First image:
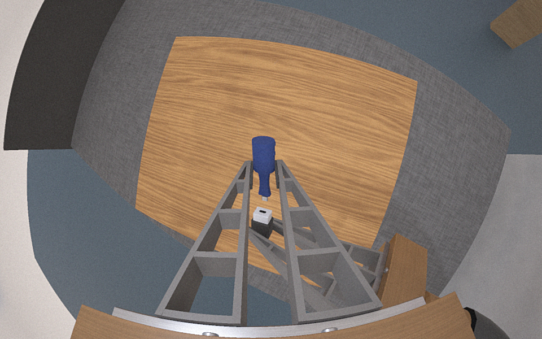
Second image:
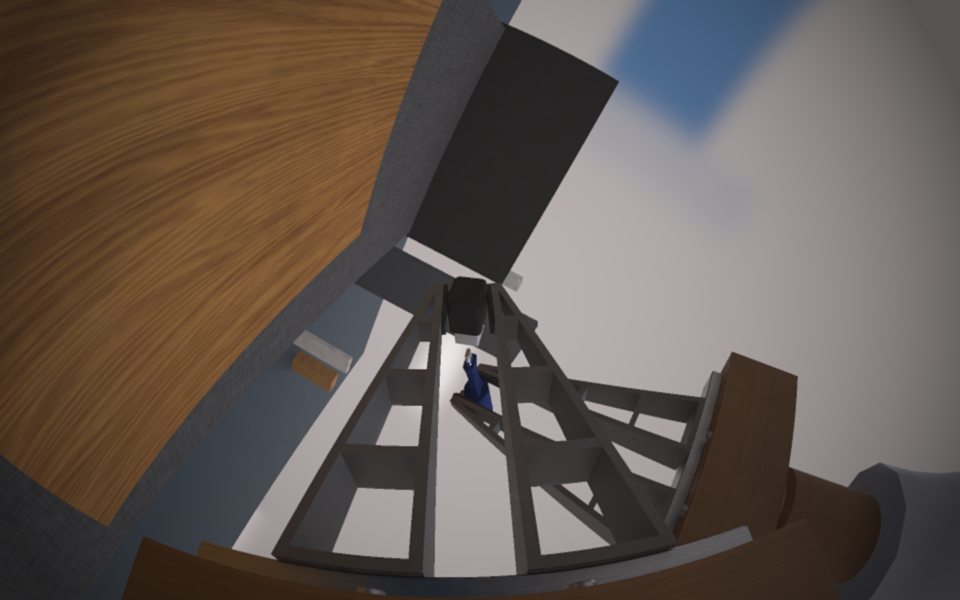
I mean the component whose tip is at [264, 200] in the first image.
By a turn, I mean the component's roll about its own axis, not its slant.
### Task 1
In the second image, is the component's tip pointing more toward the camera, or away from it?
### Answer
Toward

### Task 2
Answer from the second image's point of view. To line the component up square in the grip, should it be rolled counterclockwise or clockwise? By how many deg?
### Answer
Clockwise, 22.5°

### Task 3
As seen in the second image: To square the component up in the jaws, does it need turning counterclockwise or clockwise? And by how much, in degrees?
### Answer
Clockwise, 22.5°

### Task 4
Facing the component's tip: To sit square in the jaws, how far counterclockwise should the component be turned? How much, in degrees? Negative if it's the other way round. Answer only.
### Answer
-22.5

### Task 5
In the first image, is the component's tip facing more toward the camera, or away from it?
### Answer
Away
